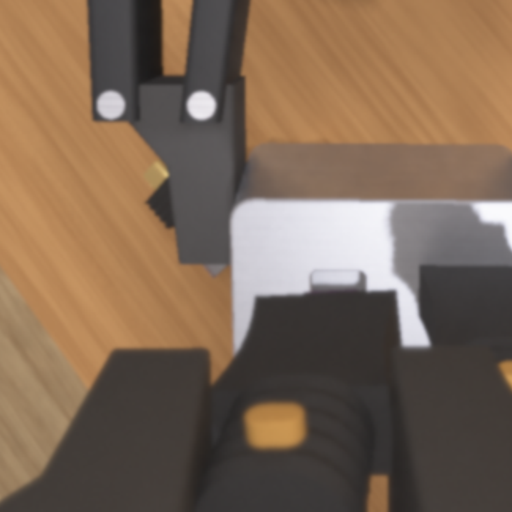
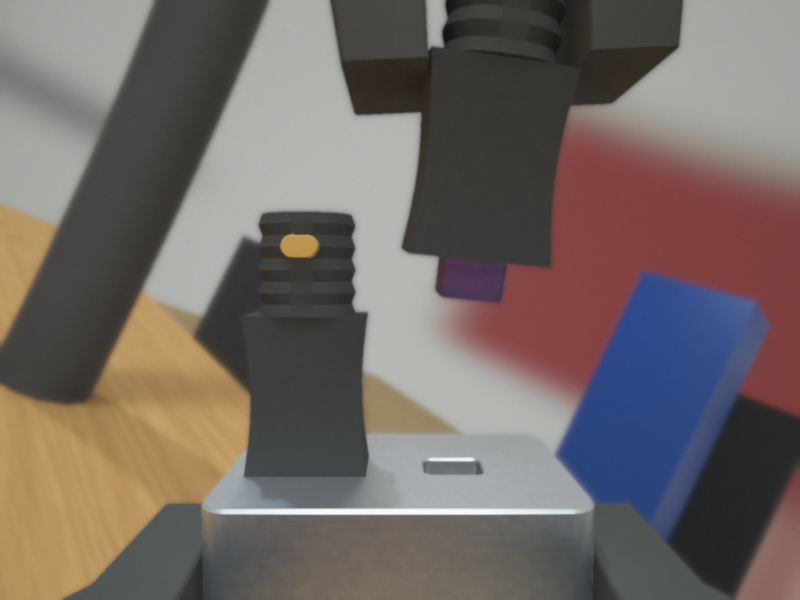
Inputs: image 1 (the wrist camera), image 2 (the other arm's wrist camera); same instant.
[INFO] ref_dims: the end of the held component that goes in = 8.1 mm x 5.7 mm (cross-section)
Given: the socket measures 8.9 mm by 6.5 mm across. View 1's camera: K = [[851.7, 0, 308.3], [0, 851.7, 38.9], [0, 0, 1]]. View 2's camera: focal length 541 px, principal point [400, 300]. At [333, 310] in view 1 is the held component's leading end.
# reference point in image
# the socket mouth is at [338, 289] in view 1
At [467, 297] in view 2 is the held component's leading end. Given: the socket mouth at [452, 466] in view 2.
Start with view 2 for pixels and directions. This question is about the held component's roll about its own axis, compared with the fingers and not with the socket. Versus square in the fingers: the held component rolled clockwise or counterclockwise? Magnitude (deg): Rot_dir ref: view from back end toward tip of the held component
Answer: counterclockwise, 6°
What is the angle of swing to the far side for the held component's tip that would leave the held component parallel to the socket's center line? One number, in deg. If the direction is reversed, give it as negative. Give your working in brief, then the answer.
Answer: If it were straight, the held component would be seen about 87° from end-on
It's seen about 82° from end-on
Its back end leans 87 - 82 = 5° to the near side, so its tip points to the far side
Final answer: -5
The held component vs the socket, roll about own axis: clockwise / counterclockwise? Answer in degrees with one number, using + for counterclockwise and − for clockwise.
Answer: 6
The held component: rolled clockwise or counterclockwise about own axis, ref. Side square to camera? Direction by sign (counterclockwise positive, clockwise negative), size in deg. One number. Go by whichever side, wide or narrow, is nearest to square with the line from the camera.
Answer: 14
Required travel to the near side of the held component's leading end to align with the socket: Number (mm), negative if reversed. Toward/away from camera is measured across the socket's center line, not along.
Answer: -11.1
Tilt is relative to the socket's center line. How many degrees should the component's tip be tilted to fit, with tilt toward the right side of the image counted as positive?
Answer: 7°
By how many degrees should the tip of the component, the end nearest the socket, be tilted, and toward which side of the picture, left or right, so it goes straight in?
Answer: 7° to the right
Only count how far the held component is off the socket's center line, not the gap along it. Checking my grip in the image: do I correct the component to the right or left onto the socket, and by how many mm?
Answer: Left, 1.9 mm
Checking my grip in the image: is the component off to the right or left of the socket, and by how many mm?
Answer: Right, 1.9 mm
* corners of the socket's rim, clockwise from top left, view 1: [310, 270], [365, 271], [365, 307], [311, 307]
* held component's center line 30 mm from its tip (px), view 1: [298, 440]
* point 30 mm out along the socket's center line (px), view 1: [338, 402]
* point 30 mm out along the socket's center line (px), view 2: [453, 271]
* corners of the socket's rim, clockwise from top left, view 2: [422, 458], [478, 458], [484, 474], [424, 474]
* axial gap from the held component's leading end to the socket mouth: 26.7 mm
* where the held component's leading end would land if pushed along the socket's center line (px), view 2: [465, 496]
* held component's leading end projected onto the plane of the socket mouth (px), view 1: [334, 225]
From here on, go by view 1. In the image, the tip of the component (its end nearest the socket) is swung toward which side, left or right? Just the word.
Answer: right
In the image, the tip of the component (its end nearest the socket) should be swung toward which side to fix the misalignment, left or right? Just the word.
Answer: left
